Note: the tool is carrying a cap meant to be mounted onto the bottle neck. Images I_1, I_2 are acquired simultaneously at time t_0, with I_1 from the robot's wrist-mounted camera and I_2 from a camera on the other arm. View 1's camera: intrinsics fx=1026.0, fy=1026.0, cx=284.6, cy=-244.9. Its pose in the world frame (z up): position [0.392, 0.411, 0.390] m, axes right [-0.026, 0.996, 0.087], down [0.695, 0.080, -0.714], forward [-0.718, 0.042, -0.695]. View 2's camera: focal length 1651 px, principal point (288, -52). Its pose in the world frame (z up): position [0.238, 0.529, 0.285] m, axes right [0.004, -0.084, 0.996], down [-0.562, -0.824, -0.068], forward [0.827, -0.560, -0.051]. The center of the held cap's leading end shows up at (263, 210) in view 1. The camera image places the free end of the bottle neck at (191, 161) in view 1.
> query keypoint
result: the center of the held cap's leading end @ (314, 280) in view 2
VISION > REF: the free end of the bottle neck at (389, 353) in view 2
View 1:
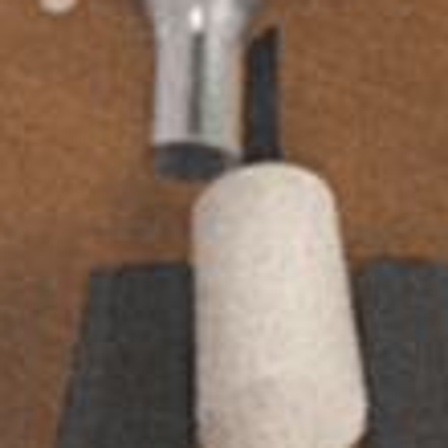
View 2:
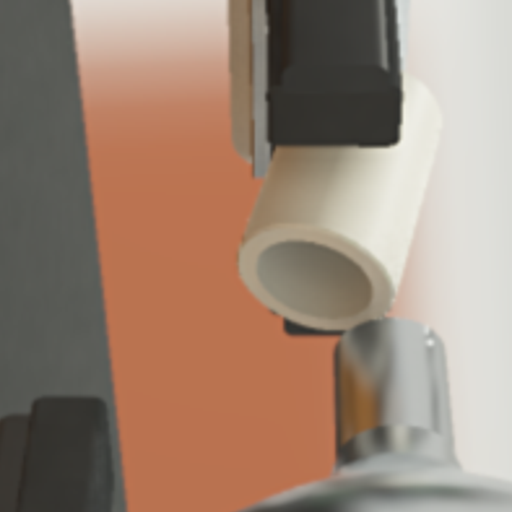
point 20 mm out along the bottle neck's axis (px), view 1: (181, 377)
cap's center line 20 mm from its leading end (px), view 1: (281, 401)
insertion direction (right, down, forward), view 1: [-0.02, -0.70, 0.72]
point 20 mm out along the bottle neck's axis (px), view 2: (379, 200)
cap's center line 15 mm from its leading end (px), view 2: (352, 161)
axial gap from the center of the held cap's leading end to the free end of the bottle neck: 2 mm
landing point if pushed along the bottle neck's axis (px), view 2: (314, 300)
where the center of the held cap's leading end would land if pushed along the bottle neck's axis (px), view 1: (263, 189)
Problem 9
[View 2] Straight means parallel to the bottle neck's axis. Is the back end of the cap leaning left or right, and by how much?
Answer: Right, 15.6°
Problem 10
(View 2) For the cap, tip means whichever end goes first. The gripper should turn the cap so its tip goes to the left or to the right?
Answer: So the tip goes to the right.
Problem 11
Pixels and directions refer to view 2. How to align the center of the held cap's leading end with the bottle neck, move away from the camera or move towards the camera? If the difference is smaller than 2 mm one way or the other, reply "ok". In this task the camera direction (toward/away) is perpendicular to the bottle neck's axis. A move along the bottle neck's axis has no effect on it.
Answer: away
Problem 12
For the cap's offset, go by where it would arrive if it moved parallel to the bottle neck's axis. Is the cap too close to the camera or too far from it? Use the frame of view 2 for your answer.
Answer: Too close
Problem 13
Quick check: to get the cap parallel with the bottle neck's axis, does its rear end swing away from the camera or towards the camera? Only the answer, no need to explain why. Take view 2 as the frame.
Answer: away
